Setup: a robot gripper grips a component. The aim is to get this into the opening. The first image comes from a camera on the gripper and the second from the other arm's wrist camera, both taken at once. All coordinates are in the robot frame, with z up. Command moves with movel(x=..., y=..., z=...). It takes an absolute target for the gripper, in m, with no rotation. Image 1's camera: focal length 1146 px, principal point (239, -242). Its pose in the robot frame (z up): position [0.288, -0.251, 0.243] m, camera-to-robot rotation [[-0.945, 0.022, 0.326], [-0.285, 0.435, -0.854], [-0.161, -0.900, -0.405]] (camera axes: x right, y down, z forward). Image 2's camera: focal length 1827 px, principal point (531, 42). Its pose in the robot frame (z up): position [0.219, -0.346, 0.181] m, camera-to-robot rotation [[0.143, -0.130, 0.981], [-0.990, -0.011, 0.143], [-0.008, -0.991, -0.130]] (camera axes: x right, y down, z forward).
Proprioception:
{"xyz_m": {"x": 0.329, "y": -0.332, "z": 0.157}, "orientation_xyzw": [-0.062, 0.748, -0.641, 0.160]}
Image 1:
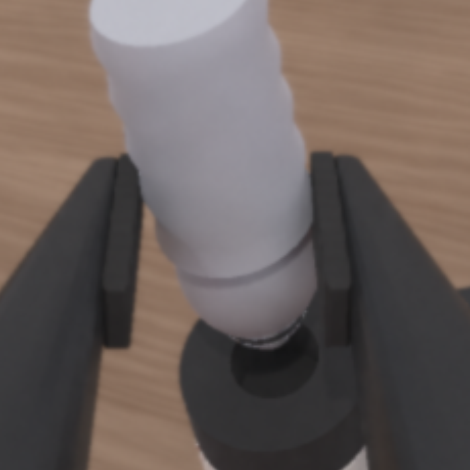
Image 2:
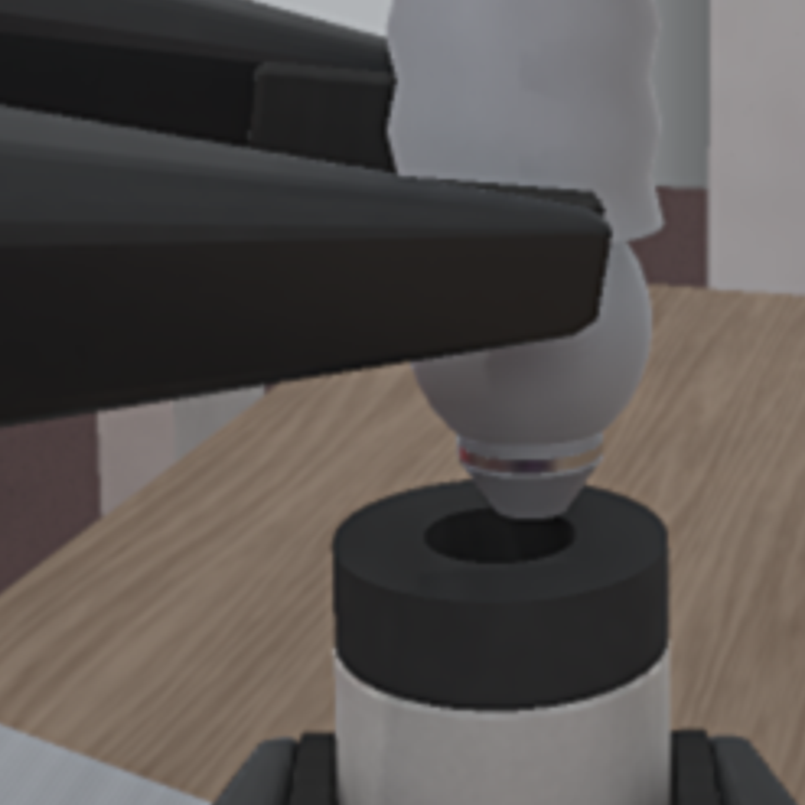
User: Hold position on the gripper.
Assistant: movel(x=0.329, y=-0.332, z=0.157)
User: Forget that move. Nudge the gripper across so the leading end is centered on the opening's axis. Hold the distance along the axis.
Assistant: movel(x=0.328, y=-0.330, z=0.157)
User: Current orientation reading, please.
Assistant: [-0.062, 0.748, -0.641, 0.160]
